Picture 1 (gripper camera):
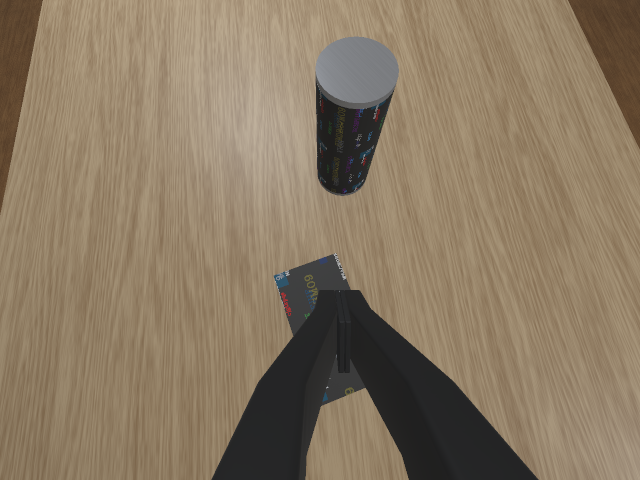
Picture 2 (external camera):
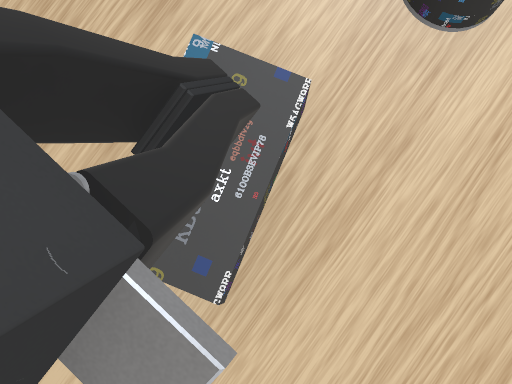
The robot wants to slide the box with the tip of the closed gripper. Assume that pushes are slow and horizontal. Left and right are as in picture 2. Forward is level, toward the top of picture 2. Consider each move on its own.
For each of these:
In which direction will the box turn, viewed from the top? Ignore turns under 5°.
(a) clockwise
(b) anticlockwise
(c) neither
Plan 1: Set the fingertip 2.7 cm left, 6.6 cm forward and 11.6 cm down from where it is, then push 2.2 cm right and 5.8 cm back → a
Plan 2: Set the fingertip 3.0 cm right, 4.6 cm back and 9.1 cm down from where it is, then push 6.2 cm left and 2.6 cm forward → a
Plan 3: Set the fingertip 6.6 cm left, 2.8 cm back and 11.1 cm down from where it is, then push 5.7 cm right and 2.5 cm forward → b
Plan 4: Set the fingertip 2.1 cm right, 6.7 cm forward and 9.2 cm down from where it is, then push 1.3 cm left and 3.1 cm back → c
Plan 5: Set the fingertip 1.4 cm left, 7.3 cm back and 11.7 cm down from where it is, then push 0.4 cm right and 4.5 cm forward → c
